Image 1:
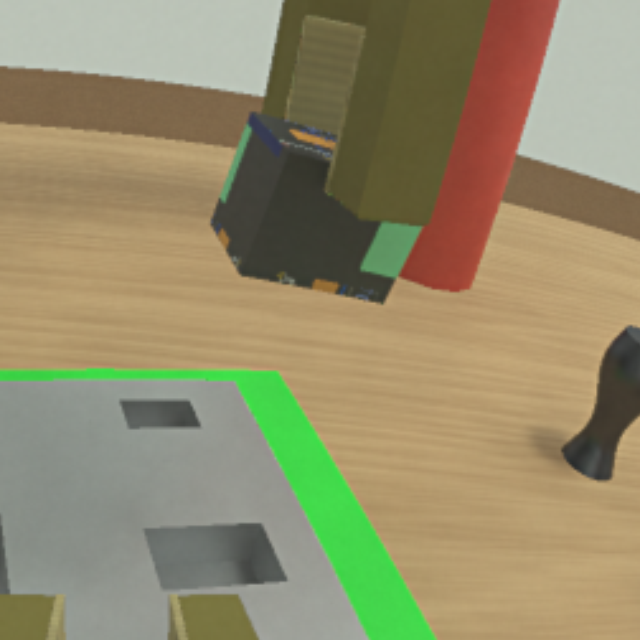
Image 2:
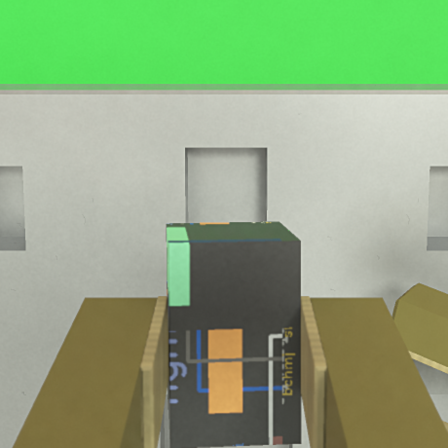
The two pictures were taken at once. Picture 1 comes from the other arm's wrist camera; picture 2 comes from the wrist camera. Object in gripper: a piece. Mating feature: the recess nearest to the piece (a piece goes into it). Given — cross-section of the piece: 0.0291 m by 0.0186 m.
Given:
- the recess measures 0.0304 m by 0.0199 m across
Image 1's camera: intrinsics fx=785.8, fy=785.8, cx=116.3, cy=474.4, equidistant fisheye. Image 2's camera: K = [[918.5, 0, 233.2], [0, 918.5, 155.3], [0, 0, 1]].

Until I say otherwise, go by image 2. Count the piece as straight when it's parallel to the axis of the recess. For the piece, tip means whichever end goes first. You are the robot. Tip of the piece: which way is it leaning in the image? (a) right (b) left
b
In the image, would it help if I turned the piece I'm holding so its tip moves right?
Yes
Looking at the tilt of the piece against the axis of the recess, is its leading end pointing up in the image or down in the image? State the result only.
down
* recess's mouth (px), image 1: [215, 554]
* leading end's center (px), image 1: [296, 263]
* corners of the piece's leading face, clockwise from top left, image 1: [209, 224], [343, 253], [383, 304], [239, 276]
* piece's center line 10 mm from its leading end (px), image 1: [317, 215]
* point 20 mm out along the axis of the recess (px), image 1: [233, 489]
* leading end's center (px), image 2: [223, 309]
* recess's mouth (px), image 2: [226, 208]
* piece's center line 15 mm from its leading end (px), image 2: [231, 331]
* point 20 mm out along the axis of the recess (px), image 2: [225, 229]
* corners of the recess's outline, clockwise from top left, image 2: [184, 147], [267, 147], [266, 268], [185, 268]
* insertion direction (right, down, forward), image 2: [0.00, -0.18, 0.98]
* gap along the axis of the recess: 73.7 mm
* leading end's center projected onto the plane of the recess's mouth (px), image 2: [226, 207]
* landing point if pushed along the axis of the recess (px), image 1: [217, 555]
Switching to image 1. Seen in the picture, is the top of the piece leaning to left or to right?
right
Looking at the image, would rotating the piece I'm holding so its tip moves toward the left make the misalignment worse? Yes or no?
Yes
